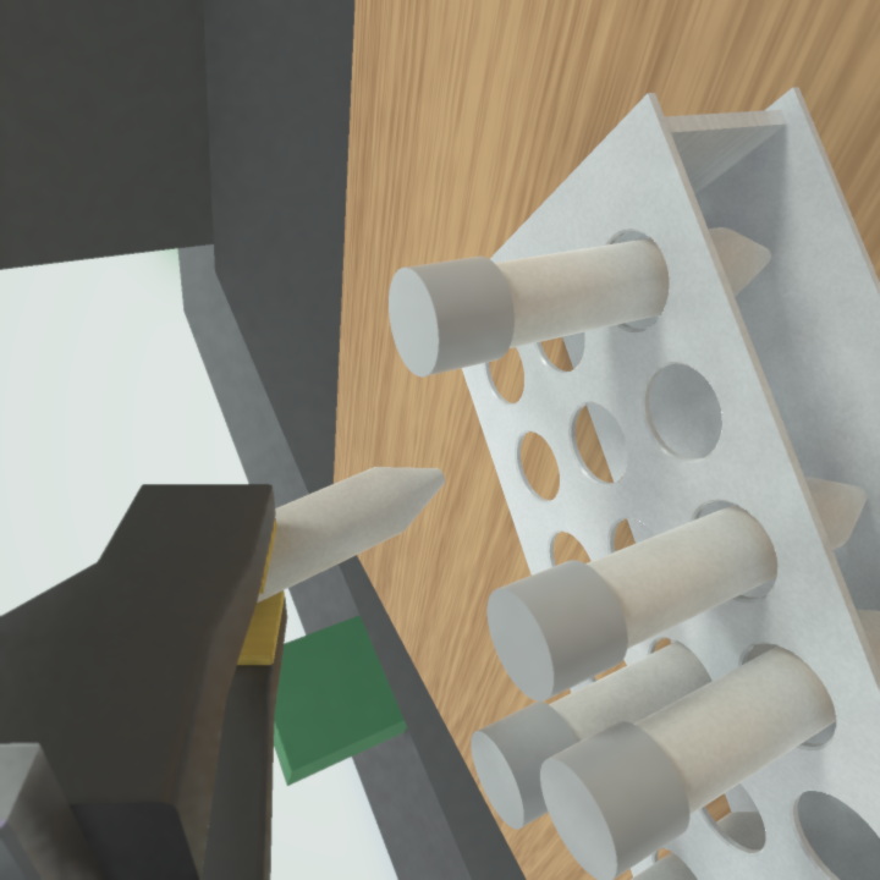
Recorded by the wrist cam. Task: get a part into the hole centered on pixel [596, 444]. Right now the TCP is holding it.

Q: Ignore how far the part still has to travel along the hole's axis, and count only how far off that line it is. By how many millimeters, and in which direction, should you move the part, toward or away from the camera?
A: 10.7 mm toward the camera

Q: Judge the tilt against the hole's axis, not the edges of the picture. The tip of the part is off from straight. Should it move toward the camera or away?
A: toward

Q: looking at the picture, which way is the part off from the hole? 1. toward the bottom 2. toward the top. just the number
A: 2

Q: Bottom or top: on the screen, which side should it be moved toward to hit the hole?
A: bottom

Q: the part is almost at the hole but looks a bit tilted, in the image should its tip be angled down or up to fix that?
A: its tip should be angled down.
